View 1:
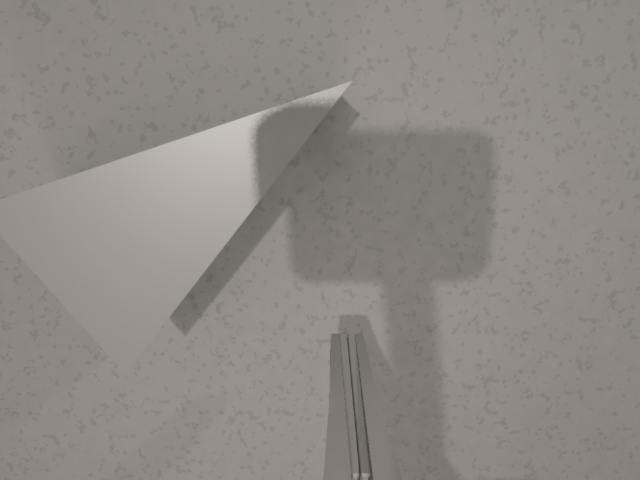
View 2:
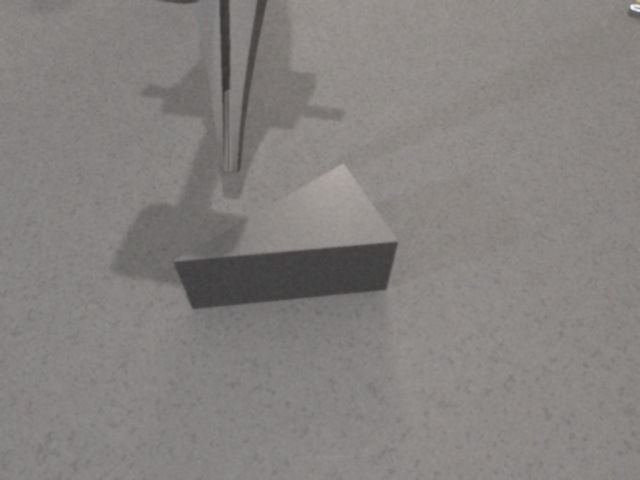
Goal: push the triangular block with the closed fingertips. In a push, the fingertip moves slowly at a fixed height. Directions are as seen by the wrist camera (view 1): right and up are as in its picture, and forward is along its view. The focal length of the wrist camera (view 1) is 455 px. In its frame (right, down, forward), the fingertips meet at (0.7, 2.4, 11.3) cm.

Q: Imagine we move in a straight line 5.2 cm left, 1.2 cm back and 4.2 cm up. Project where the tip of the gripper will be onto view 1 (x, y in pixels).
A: (114, 160)

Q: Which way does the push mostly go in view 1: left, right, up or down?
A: left

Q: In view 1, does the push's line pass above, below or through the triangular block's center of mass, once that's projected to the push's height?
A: Above it

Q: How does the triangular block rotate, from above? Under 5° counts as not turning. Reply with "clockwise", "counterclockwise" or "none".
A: counterclockwise
